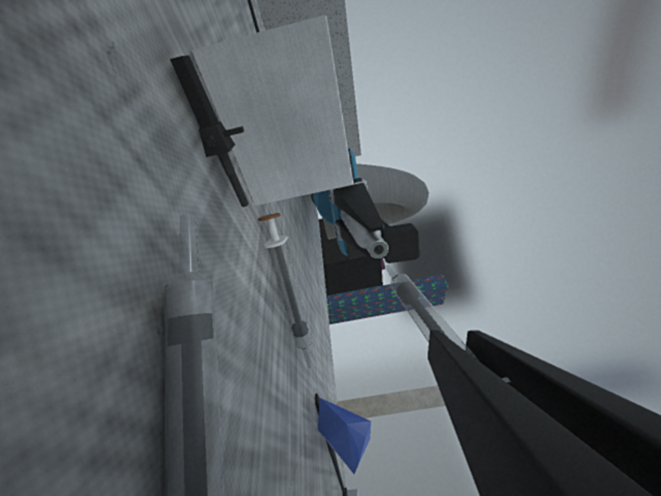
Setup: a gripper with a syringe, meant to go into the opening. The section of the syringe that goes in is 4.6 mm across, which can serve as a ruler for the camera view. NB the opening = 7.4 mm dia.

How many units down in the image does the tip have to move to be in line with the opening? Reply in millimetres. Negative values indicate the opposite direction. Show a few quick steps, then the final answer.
Tip at (388, 267), opening at (379, 249)
Gap along the axis ≈ 26.8 mm
Pushed straight in, it lands at (375, 250)
Its miss has a component of 0.7 px down in the image
Scale that way ≈ 1.3 px/mm
Offset = 0.7 / 1.3 = 0.5 mm
Answer: -0.5
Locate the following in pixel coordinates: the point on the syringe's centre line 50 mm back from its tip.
(425, 316)
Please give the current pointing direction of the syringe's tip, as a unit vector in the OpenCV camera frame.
[-0.13, -0.37, 0.92]
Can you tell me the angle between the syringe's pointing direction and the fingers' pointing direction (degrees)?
13 deg
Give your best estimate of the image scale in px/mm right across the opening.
1.4
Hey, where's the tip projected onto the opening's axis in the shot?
(391, 266)
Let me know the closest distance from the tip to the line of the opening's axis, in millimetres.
2.4 mm
